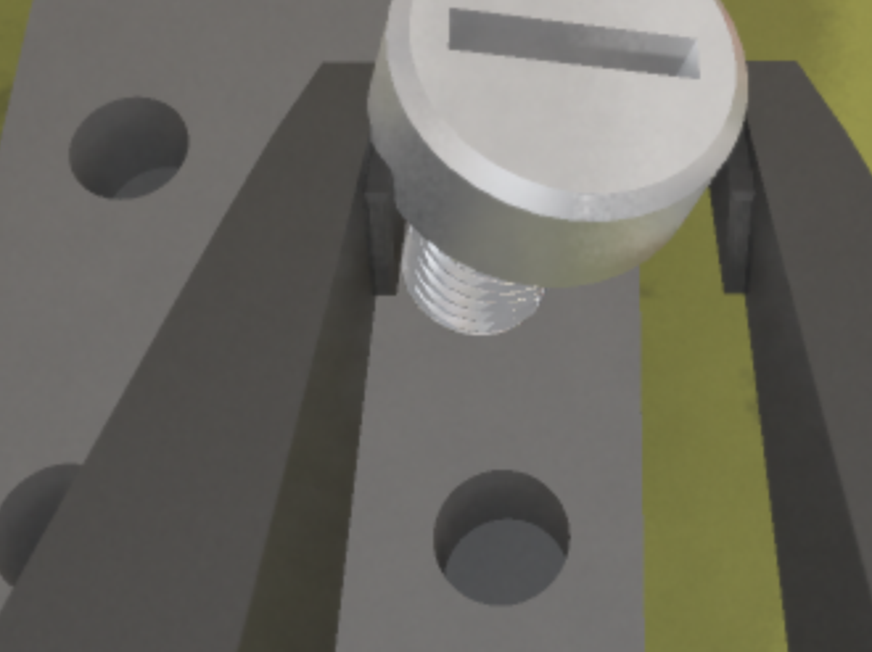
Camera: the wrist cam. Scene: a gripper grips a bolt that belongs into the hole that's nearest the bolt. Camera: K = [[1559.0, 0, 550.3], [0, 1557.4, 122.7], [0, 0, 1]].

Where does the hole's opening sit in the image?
[501, 536]

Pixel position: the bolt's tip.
[474, 269]

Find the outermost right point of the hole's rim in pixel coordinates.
[569, 527]

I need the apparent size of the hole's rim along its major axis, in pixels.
138 px

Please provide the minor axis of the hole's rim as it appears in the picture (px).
134 px

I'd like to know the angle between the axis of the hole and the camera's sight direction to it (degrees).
16°

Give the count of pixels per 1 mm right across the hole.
8.1

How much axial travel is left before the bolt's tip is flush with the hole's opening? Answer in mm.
43.9 mm

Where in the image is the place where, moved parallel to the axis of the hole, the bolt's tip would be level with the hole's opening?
[490, 417]

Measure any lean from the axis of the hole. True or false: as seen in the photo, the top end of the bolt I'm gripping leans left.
False

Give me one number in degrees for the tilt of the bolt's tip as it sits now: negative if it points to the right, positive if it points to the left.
+13°

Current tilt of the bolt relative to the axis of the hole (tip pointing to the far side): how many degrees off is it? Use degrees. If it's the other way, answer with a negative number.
2

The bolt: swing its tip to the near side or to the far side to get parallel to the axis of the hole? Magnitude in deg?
near side, 2°

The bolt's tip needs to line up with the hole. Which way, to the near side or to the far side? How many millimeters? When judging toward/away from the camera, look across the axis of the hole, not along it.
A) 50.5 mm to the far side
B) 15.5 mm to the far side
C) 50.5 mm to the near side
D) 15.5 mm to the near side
D

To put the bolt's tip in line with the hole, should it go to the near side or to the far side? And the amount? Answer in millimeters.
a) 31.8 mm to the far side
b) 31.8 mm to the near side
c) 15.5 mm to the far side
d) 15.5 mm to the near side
d
